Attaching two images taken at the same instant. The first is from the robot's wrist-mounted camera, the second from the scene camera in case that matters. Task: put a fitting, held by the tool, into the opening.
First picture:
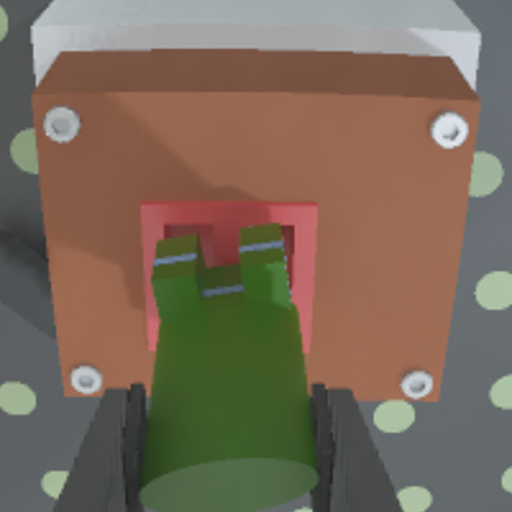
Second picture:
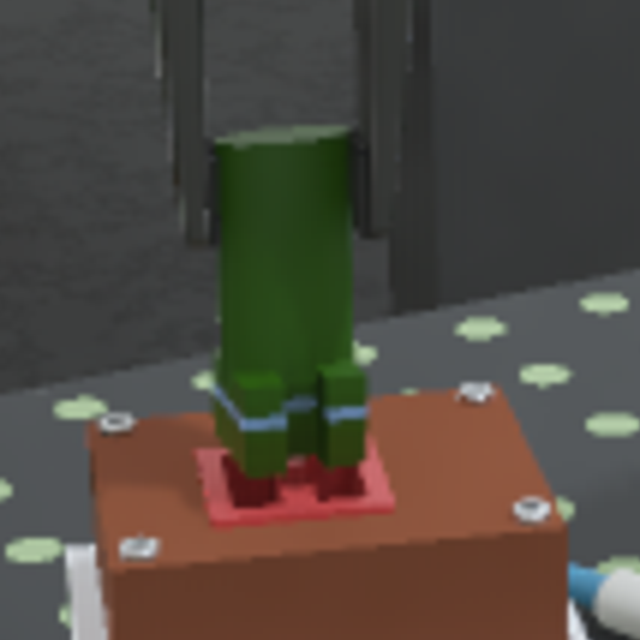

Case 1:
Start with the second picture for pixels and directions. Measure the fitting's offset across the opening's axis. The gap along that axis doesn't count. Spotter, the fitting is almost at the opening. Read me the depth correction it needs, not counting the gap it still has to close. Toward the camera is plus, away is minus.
+2 mm
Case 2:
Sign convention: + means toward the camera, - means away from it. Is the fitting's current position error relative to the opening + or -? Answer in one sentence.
The error is -.
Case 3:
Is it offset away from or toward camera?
Away
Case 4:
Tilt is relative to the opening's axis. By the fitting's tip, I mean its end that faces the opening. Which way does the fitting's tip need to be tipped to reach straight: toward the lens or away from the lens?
Away from the lens, by 2°.
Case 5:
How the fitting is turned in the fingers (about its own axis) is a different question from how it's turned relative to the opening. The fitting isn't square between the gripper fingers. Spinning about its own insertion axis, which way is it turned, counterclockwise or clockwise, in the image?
counterclockwise
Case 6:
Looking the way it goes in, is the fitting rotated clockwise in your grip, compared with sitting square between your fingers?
No
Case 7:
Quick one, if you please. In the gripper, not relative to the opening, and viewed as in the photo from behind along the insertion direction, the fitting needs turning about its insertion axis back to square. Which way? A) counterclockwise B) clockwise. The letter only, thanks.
B
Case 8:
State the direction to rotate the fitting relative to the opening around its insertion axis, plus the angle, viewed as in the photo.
clockwise, 9°
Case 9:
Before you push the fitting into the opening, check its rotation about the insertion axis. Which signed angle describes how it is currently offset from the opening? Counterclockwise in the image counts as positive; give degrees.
+9°
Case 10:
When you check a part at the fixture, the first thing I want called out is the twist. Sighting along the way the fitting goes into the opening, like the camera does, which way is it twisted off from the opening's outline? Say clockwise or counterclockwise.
counterclockwise
